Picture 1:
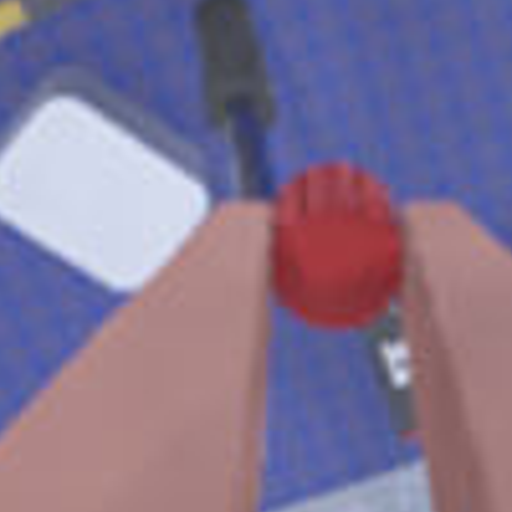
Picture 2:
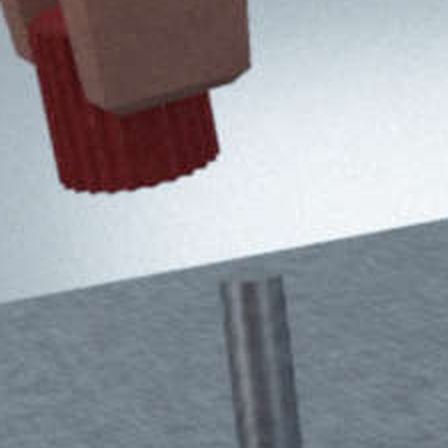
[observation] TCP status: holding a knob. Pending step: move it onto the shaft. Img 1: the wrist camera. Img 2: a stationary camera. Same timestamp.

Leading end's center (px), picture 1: (333, 220)
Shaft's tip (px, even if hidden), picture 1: (264, 232)
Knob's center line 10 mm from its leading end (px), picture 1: (334, 245)
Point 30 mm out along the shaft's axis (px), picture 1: (283, 334)
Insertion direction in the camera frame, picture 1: [-0.12, -0.36, 0.92]
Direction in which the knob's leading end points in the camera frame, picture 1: [0.00, -0.25, 0.97]
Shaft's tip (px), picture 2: (250, 275)
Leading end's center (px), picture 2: (140, 165)
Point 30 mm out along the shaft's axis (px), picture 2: (219, 12)
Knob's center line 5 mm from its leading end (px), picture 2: (132, 124)
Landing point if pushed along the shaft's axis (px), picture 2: (154, 278)
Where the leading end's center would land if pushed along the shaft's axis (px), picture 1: (321, 182)
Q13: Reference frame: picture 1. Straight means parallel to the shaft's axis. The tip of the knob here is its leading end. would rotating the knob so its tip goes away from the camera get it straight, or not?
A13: no
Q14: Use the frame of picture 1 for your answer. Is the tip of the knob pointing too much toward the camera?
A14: No
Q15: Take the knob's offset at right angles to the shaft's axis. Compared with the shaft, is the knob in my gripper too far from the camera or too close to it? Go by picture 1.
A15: It's too close to the camera.
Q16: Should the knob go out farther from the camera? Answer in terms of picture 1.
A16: Yes
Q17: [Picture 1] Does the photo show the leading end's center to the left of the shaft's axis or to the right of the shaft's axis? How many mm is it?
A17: 11 mm right
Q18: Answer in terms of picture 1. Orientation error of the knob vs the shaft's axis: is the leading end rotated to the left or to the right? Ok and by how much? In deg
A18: 5 degrees right
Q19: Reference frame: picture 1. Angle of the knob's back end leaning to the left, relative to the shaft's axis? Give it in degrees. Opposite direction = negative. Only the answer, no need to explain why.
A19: 5
